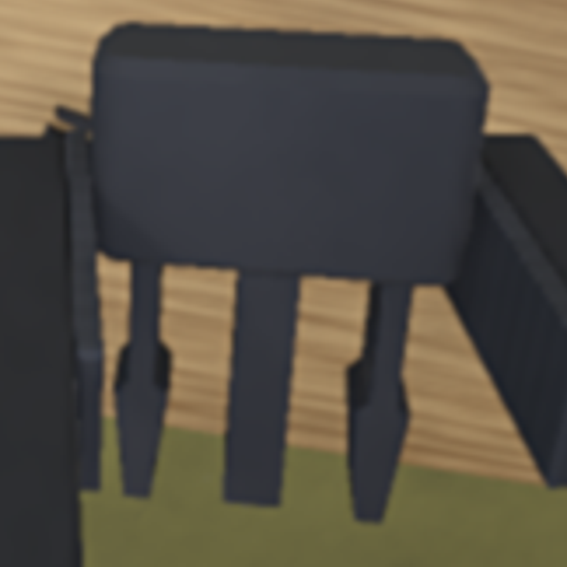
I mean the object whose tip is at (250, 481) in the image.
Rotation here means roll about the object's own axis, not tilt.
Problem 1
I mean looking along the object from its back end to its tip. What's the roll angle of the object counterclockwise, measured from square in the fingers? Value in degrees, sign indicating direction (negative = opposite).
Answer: -9

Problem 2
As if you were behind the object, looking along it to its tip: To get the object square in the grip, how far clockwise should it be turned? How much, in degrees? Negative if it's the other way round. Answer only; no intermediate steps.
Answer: -9

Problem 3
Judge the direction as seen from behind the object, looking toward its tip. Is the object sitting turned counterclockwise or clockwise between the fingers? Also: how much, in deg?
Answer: Clockwise, 9°
